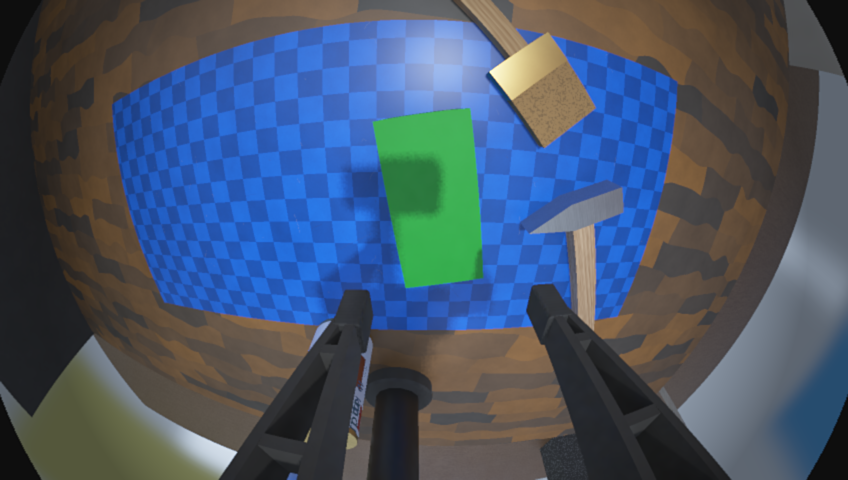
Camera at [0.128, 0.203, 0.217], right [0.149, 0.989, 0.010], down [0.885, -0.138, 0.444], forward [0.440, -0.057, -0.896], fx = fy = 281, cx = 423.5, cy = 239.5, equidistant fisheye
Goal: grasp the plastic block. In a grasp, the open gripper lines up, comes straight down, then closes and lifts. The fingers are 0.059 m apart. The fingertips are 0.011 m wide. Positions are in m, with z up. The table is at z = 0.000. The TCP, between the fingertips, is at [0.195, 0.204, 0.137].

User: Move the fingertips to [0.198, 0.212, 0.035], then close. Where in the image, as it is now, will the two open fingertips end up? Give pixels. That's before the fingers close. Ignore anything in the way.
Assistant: [406, 211] and [490, 209]

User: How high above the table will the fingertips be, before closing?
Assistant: 0.035 m

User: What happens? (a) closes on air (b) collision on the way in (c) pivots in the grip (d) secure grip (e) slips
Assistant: b

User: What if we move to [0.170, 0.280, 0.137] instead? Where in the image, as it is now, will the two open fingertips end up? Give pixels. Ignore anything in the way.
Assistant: [576, 214] and [680, 217]

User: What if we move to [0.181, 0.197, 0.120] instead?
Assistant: [353, 252] and [499, 249]

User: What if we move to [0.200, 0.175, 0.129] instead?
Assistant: [312, 308] and [452, 309]

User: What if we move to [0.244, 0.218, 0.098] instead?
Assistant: [426, 324] and [524, 319]
